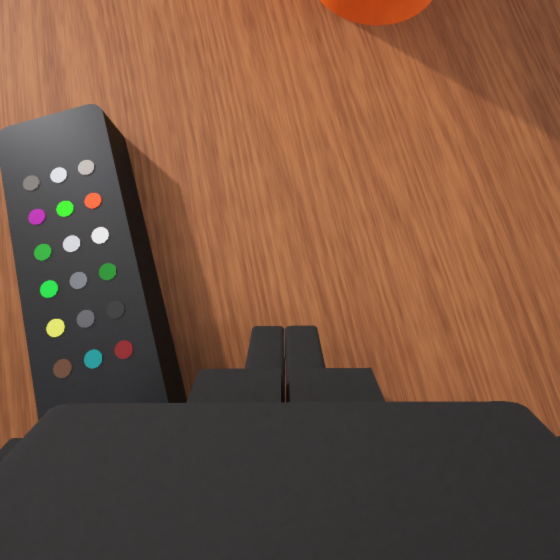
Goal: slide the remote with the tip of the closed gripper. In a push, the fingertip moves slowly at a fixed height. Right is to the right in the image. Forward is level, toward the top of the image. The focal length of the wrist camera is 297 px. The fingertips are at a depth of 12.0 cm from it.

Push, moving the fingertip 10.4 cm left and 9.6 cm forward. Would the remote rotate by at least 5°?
Yes

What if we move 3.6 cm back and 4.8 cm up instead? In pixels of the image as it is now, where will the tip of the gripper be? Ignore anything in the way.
(285, 529)

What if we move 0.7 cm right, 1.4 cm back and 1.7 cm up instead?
(304, 396)

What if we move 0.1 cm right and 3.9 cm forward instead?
(285, 257)
